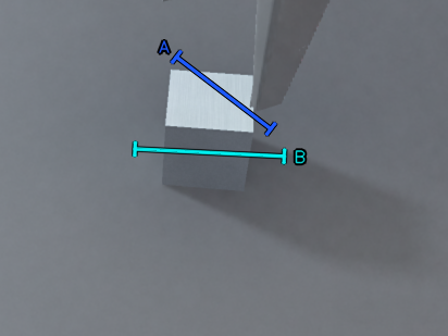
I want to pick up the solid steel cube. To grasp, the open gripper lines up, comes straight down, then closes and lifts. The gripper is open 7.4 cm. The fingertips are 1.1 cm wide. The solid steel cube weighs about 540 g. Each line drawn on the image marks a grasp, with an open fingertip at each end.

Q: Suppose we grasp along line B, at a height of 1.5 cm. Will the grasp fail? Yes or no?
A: No
